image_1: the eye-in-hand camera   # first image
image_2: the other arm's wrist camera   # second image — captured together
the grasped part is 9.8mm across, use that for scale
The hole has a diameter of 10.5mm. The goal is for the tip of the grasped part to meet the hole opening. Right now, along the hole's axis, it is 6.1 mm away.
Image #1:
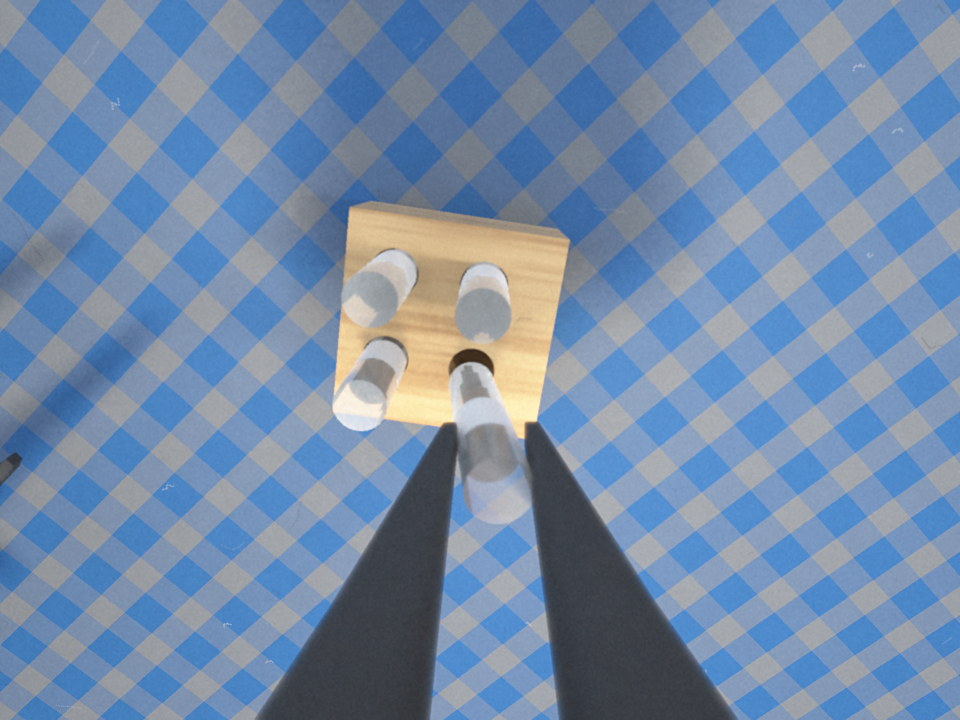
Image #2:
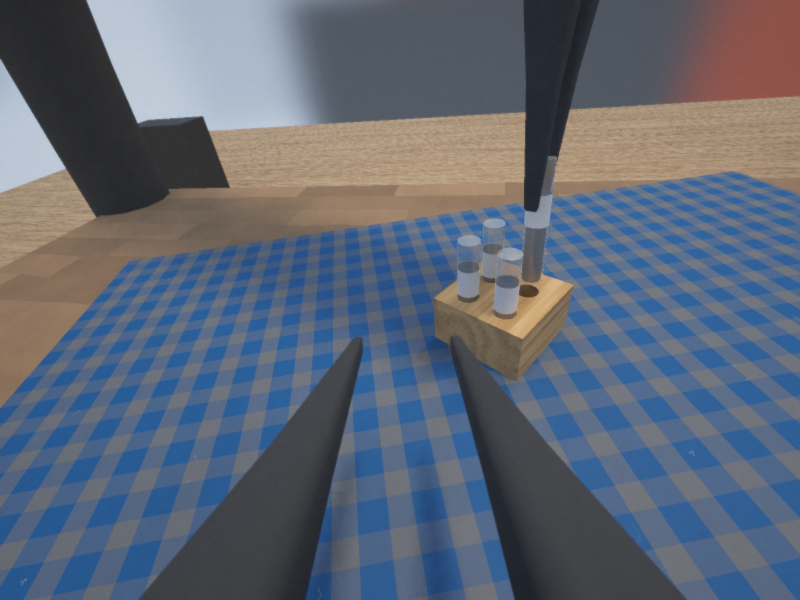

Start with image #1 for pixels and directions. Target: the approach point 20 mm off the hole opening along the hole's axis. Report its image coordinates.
(468, 402)
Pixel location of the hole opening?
(471, 370)
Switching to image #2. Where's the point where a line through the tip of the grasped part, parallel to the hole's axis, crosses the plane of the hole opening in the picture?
(529, 291)
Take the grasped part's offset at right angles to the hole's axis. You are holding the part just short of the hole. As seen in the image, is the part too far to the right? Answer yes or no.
Yes
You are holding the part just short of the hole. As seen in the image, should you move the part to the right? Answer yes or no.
No
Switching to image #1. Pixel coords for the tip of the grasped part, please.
(471, 383)
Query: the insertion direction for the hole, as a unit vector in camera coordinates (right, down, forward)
[0.01, -0.29, 0.96]
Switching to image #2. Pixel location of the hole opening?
(527, 290)
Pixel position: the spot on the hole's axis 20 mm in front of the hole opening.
(532, 253)
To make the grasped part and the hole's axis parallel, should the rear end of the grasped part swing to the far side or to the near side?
Near side
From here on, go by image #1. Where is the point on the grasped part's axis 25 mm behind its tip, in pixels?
(481, 421)
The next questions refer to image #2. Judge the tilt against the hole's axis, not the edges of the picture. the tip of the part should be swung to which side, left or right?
left
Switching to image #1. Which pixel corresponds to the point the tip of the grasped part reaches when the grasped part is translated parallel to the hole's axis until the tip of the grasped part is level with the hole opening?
(471, 374)
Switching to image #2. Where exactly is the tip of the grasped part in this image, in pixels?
(530, 280)
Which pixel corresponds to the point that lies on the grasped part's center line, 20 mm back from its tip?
(534, 239)
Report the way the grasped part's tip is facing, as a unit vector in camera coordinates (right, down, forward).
[0.09, 0.86, 0.51]
